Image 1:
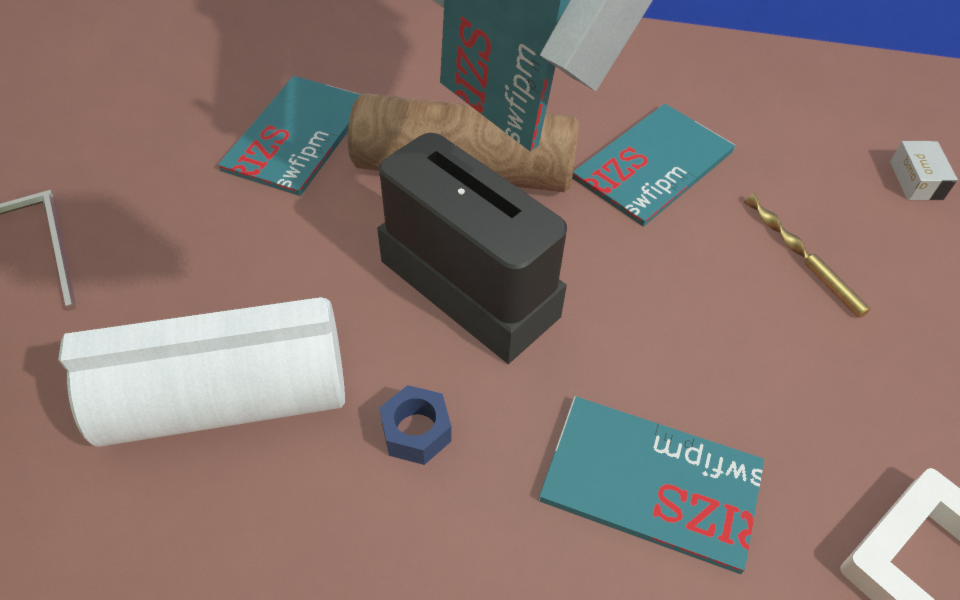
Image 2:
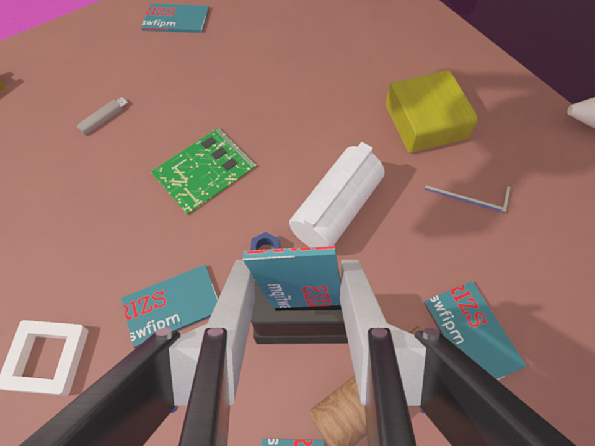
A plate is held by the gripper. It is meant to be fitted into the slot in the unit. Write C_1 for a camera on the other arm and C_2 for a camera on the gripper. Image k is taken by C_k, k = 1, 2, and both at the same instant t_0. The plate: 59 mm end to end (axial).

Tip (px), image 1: (488,113)
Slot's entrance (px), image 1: (472,183)
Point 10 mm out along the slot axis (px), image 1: (473,158)
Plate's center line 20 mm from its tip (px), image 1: (495,57)
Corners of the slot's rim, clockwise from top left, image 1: (426,157), (436,150), (522,210), (512,218)
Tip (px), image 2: (307,303)
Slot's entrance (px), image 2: (308,306)
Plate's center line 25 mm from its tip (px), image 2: (300,284)
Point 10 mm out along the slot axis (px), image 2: (307,300)
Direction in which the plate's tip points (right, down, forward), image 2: [0.14, 0.48, 0.87]
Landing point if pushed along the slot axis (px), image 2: (308,316)
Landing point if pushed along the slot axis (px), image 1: (486,174)
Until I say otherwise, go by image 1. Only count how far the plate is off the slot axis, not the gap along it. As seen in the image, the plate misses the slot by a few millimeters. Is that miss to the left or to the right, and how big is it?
To the right, 3.9 mm
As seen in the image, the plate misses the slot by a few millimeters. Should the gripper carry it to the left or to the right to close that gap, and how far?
To the left, 3.9 mm
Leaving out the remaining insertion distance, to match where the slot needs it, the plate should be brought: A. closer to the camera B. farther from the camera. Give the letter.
A
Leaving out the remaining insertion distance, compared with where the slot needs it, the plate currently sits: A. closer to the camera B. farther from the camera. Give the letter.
B
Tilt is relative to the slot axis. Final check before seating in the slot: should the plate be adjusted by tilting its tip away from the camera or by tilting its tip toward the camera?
It should be adjusted by tilting its tip 5° toward the camera.
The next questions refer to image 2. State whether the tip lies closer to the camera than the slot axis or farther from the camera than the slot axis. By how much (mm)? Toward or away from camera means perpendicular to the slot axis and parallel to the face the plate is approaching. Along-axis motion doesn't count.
5.7 mm closer
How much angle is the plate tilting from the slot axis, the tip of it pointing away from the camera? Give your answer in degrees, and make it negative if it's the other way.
-1
